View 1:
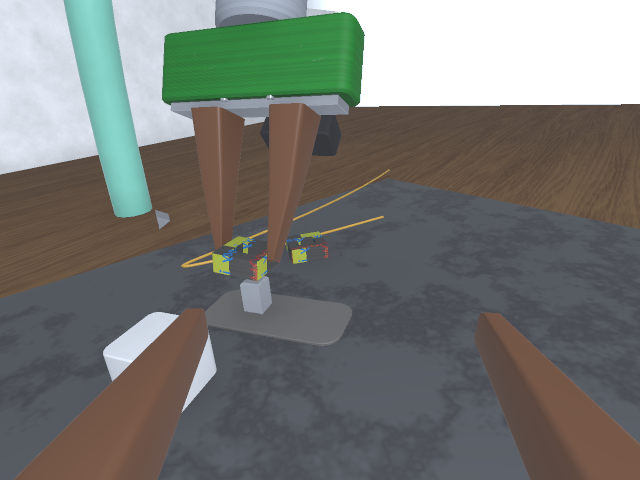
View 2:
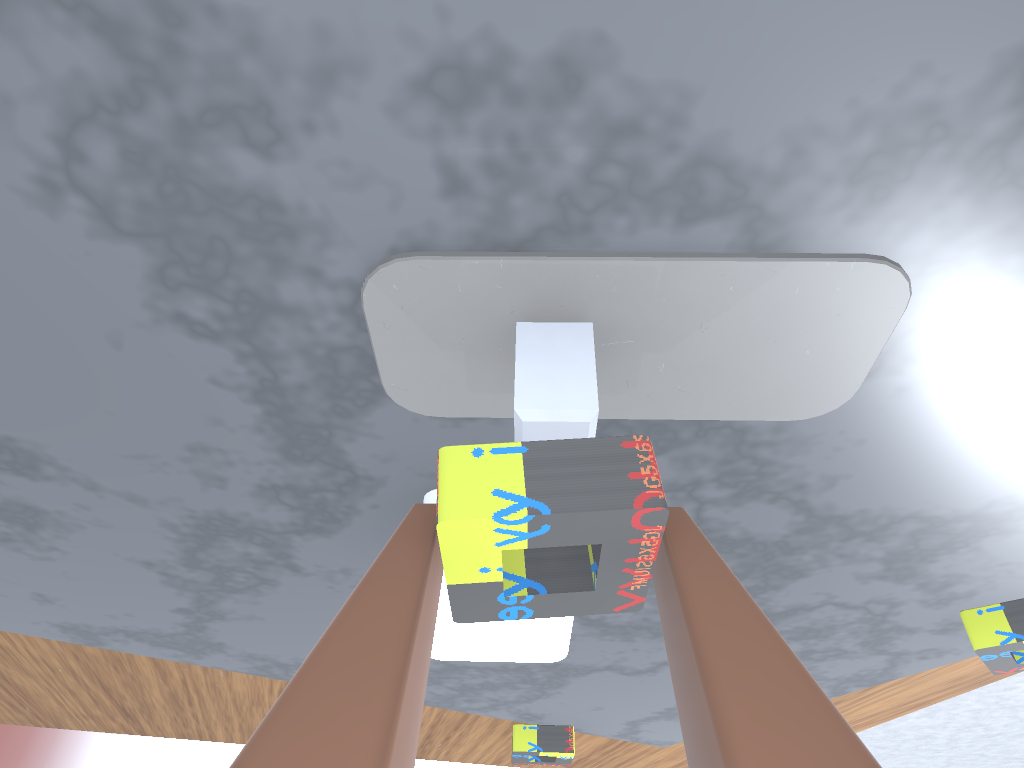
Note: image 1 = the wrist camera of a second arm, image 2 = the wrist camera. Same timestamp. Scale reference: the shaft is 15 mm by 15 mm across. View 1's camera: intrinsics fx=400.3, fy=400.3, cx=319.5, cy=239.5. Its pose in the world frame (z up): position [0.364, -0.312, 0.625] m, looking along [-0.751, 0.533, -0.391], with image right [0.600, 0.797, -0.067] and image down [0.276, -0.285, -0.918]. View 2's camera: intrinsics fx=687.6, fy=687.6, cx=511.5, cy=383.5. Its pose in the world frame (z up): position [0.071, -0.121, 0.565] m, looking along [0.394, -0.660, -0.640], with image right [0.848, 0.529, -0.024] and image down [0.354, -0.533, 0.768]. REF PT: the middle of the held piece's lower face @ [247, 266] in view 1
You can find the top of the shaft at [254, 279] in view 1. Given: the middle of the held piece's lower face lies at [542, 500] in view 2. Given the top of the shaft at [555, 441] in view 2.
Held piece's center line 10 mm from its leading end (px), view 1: [247, 253]
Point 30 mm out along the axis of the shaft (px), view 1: [248, 240]
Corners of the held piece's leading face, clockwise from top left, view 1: [212, 271], [238, 253], [280, 261], [257, 281]
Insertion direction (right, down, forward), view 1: [0.07, 0.92, 0.39]
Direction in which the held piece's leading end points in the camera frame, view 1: [-0.04, 0.93, 0.37]
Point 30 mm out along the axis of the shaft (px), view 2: [558, 599]
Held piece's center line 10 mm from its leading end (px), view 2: [548, 550]
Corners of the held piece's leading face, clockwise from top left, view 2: [436, 445], [651, 432], [628, 544], [453, 555]
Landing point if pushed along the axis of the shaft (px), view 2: [542, 448]
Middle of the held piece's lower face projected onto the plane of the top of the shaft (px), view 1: [249, 280]
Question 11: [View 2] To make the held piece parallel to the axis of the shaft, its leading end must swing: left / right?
Right
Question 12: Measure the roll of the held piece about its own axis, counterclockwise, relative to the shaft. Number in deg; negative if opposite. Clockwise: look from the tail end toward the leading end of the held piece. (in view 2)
0
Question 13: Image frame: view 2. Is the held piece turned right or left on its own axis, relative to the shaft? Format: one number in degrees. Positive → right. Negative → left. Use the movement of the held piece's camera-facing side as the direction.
0
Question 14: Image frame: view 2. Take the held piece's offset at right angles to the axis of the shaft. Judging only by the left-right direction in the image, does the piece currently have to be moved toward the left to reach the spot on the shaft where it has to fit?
No
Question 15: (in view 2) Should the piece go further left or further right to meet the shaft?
right
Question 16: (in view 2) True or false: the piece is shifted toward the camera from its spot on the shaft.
False
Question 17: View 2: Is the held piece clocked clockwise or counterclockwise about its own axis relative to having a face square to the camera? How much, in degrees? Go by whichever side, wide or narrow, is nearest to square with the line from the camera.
5° clockwise
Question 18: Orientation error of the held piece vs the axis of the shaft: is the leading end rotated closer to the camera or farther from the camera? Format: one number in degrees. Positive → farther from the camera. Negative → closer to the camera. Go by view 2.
+3
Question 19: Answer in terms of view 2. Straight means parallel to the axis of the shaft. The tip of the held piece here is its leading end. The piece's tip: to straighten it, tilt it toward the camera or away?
Toward, by 3°.
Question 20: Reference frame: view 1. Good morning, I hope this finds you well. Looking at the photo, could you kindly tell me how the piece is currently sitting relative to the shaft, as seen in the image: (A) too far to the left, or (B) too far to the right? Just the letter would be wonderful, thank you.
A
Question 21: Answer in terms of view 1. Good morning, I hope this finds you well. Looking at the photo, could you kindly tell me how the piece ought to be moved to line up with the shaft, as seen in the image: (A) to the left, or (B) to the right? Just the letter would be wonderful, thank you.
B
